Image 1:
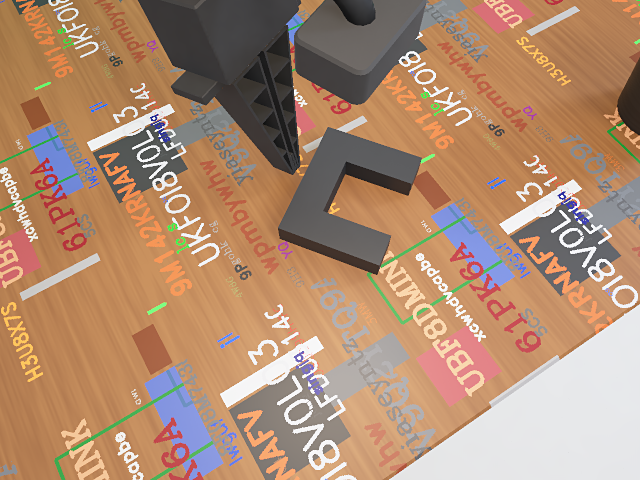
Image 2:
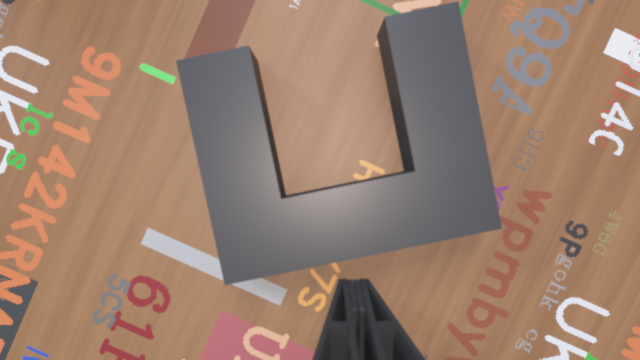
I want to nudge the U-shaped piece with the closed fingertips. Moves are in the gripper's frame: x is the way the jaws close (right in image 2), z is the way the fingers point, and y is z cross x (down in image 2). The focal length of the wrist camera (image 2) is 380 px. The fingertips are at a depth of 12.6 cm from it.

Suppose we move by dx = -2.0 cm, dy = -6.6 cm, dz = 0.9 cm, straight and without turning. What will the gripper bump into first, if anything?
The U-shaped piece
